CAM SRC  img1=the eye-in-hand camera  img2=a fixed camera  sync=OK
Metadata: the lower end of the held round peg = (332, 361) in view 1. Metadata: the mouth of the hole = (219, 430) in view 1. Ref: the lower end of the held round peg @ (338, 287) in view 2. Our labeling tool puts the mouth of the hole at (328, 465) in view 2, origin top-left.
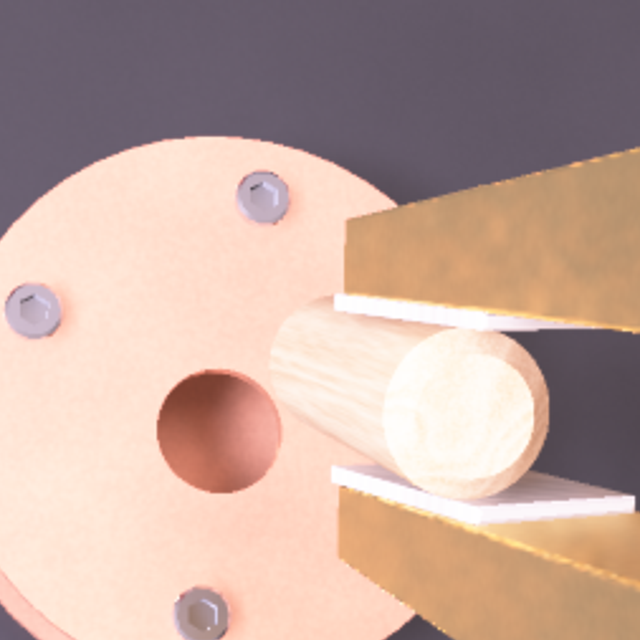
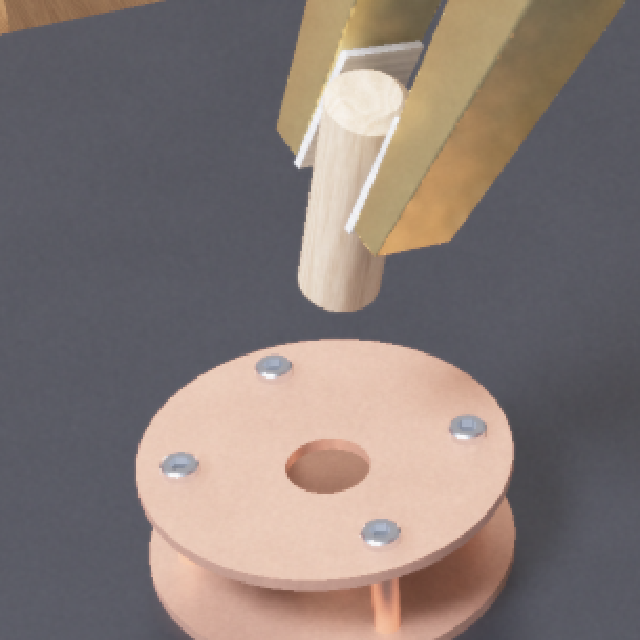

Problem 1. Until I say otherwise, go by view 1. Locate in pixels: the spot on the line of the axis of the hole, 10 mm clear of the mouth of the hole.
(235, 414)
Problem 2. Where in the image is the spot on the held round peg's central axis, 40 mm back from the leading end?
(449, 407)
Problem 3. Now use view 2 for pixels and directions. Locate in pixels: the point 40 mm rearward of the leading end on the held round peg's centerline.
(365, 123)
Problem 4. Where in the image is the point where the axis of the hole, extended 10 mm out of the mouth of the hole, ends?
(324, 422)
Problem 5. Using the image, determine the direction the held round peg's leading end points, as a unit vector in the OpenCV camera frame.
[-0.19, 0.56, 0.81]
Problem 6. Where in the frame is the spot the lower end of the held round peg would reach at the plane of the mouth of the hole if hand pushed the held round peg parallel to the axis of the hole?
(351, 453)
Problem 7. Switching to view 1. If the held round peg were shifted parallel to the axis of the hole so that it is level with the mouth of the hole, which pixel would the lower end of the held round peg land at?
(262, 427)
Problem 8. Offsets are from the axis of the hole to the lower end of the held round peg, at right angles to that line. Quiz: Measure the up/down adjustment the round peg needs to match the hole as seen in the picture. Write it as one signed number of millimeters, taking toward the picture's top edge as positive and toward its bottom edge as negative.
-0.6 mm
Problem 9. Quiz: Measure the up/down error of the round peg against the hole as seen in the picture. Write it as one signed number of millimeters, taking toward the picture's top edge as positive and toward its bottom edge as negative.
+0.6 mm
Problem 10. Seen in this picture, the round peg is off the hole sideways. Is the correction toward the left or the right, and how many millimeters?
Toward the left, 5.1 mm
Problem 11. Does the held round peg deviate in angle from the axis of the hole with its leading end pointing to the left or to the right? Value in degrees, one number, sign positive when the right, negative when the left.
-1.3
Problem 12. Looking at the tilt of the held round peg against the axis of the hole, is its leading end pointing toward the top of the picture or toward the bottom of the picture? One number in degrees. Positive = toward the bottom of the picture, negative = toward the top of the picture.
-17.7
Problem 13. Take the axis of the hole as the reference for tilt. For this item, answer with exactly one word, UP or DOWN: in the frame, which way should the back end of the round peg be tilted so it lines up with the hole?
UP
